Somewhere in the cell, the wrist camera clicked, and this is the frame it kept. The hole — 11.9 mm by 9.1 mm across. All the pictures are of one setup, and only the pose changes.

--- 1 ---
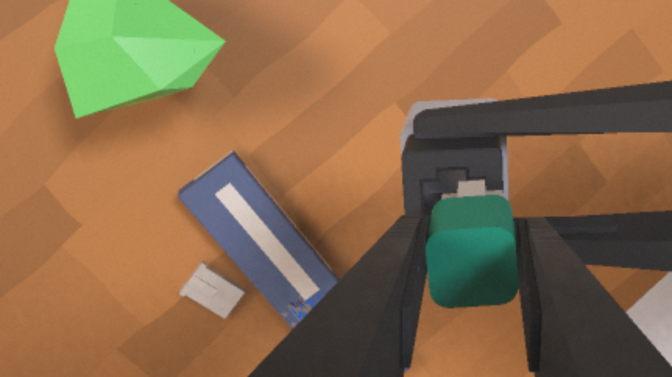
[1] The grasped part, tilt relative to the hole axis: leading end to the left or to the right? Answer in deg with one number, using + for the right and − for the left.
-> 1
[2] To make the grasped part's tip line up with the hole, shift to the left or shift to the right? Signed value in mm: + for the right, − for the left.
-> -4.1
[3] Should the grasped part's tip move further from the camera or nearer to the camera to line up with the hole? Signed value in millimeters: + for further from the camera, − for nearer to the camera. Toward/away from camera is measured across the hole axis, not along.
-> 0.1
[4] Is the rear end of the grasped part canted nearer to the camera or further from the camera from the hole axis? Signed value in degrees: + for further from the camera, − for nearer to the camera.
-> -2
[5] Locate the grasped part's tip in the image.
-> (473, 208)
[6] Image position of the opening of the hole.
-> (453, 197)
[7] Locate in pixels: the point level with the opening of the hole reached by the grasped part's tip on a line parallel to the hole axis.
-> (473, 197)
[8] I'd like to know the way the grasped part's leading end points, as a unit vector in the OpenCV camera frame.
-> [0.02, -0.24, 0.97]

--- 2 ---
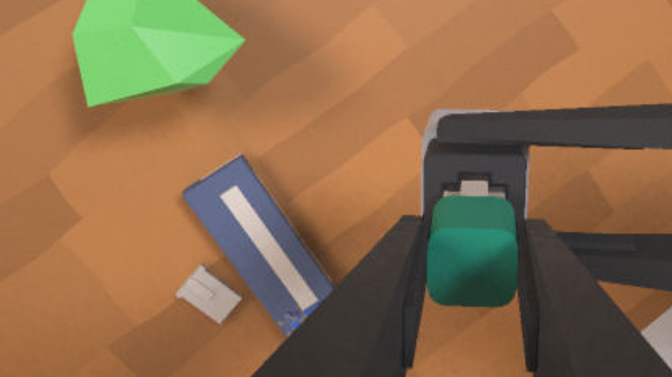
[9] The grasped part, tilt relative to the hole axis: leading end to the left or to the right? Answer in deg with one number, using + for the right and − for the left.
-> 0
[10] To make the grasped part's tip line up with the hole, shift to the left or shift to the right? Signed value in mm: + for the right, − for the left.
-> 0.0
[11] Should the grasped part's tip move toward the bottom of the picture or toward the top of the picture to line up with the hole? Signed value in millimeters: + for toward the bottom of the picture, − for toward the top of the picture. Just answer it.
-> 0.0
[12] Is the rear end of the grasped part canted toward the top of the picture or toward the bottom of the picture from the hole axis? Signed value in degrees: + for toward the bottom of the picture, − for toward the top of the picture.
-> 0
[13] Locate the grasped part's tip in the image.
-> (473, 208)
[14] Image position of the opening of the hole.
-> (474, 203)
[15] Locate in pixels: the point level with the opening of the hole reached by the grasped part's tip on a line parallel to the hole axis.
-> (474, 203)
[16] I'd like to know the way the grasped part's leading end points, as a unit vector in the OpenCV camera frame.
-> [0.02, -0.24, 0.97]

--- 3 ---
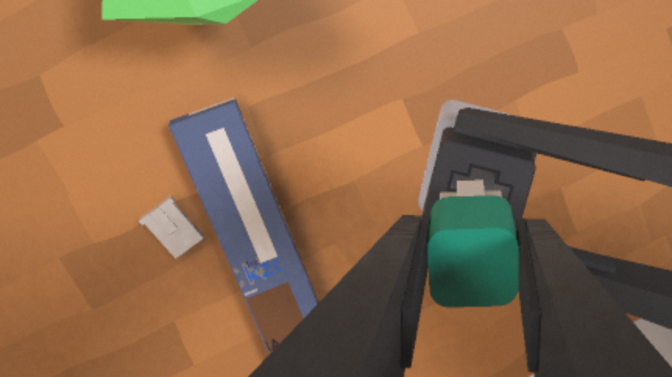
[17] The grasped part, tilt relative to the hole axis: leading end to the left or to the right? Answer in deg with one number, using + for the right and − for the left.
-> -1
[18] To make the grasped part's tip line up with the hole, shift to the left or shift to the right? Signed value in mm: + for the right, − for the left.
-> 1.4
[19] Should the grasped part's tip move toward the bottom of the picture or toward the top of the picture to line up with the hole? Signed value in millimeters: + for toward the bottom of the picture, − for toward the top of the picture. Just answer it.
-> 0.7
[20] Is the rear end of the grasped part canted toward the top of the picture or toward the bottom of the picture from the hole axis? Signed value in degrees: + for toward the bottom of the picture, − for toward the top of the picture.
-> 0
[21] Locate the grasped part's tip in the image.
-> (470, 207)
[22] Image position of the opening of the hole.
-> (477, 196)
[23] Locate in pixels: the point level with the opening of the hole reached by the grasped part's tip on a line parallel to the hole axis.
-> (471, 192)
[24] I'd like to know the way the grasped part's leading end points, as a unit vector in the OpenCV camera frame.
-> [0.00, -0.24, 0.97]

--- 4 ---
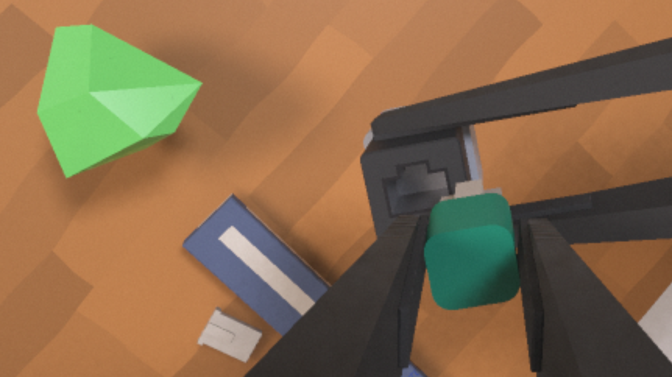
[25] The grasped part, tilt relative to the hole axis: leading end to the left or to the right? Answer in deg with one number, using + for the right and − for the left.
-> 0
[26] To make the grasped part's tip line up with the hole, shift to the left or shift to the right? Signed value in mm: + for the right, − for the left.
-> -11.1
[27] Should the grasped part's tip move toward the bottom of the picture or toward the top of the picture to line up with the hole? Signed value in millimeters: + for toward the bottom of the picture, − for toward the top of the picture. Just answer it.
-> -1.7
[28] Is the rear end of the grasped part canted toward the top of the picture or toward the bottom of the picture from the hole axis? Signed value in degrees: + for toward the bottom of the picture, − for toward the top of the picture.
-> 0
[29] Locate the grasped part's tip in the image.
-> (473, 208)
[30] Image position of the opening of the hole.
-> (418, 193)
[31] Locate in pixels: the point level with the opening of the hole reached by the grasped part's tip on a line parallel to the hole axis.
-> (474, 201)
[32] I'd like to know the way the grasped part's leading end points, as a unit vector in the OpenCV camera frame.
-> [0.02, -0.24, 0.97]

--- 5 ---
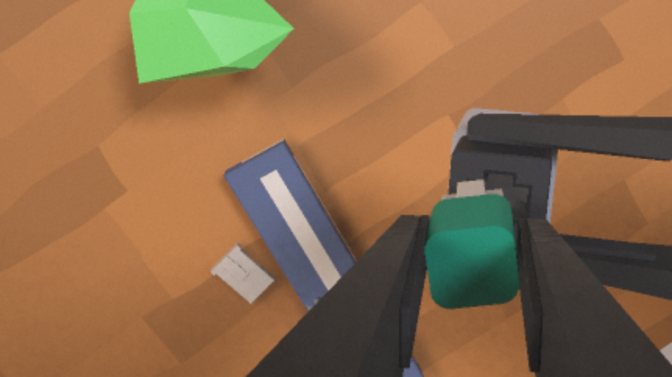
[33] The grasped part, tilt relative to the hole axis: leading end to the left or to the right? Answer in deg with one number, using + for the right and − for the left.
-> -4
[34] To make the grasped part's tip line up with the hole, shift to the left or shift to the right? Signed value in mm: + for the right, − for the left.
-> 4.2
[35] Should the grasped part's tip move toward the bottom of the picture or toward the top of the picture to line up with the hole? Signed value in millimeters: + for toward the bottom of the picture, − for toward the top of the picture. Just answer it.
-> 0.6
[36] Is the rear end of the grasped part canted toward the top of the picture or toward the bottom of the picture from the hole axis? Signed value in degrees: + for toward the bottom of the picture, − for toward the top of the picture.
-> 0
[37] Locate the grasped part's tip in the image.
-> (473, 208)
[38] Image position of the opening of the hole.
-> (497, 201)
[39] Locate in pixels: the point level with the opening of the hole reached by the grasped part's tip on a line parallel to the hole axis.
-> (476, 198)
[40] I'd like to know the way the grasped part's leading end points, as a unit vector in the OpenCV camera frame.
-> [0.02, -0.24, 0.97]

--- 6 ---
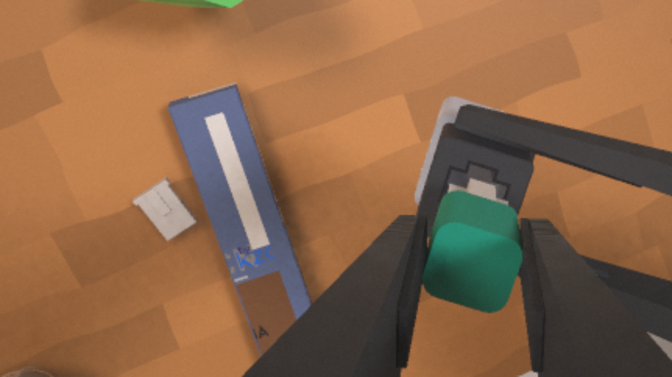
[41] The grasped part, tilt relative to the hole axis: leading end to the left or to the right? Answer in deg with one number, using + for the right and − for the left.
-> 0
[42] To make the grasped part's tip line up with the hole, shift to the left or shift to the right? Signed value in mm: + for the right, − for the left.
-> 0.0
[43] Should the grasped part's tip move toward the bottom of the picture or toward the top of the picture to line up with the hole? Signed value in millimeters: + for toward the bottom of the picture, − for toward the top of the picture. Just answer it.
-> 0.0
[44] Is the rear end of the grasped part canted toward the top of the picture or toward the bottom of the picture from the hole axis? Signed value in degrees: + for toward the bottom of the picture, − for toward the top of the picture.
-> 0
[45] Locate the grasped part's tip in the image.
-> (474, 208)
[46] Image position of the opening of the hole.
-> (474, 193)
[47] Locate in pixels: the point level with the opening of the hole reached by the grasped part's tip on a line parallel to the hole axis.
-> (474, 193)
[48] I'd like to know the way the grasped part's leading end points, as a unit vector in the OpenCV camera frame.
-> [0.02, -0.24, 0.97]

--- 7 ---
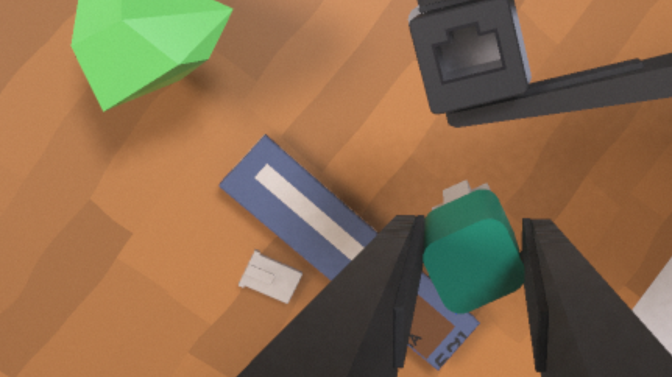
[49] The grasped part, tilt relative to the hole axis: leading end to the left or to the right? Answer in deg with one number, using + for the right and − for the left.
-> -3
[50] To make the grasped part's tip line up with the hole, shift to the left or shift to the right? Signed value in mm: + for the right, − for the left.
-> 0.3
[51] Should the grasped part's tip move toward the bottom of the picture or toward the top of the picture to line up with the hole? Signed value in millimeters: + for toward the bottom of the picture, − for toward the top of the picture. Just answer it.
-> -28.3
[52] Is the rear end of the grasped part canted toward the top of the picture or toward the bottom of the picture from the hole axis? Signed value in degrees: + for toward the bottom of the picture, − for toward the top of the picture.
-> -1
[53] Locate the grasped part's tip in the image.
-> (466, 209)
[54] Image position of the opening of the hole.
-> (469, 56)
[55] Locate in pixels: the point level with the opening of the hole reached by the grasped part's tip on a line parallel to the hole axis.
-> (467, 196)
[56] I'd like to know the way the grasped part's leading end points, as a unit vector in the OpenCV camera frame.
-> [-0.03, -0.22, 0.97]

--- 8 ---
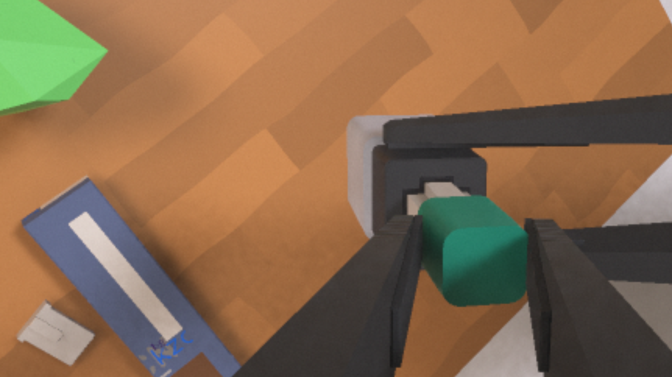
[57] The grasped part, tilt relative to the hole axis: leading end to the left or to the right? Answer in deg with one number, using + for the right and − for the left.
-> 0
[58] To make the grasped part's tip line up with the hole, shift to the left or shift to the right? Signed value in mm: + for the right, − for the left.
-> 0.0
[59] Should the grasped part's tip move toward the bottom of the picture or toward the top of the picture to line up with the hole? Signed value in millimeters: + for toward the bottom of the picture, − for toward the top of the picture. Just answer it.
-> 0.0
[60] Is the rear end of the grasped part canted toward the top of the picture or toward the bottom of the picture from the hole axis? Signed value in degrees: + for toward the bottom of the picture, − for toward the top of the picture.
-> 0
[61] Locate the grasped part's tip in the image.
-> (437, 210)
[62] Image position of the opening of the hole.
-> (436, 208)
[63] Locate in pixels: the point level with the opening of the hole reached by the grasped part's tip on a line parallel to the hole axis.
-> (436, 208)
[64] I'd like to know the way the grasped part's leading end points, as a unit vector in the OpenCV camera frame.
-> [-0.24, -0.22, 0.94]
